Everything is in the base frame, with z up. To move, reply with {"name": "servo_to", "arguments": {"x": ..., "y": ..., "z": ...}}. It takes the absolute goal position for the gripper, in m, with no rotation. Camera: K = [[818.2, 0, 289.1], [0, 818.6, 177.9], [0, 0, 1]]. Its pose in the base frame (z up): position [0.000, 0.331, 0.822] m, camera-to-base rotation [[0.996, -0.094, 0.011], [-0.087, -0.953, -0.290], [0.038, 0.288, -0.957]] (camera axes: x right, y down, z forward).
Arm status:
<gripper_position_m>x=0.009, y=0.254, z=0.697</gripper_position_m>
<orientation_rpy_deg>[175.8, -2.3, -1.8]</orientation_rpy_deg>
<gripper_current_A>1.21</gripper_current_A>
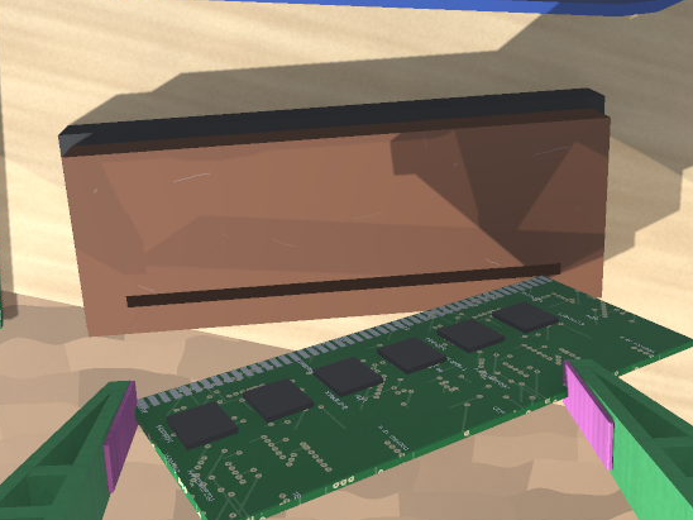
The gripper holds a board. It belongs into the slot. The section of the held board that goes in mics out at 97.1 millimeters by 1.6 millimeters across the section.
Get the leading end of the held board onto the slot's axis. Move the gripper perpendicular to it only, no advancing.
{"name": "servo_to", "arguments": {"x": 0.008, "y": 0.255, "z": 0.697}}

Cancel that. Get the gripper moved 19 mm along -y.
{"name": "servo_to", "arguments": {"x": 0.009, "y": 0.235, "z": 0.697}}
